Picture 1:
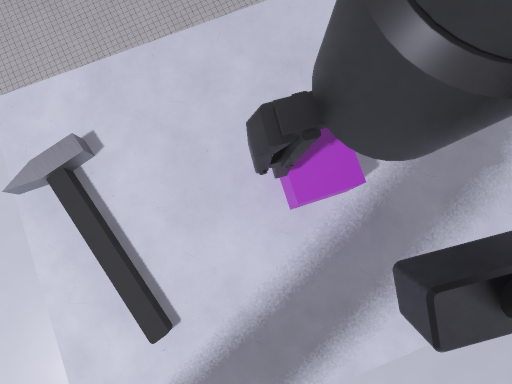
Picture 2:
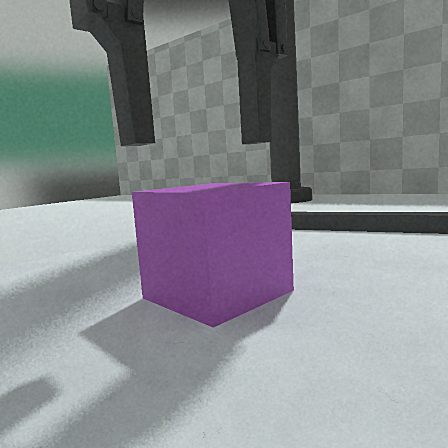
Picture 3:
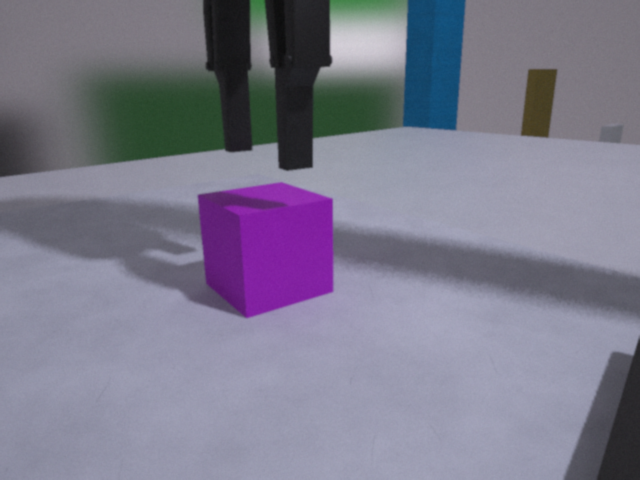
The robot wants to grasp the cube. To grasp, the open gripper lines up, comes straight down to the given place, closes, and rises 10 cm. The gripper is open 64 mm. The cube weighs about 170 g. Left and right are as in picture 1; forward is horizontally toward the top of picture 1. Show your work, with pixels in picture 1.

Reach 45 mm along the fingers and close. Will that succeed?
Open fingertips: [280, 177] and [350, 158]
Their height above the table: 33 mm
Way in: clear.
The fingers overlap it by 23 mm from their tips.
Width at the pads: 57 mm
Once gripped, the pads press on it head-on.
Weight: about 170 g
Center of mass: [313, 167], 2 mm horizontally from the middle of where it's gripped
The pads can hold that.
Answer: Yes
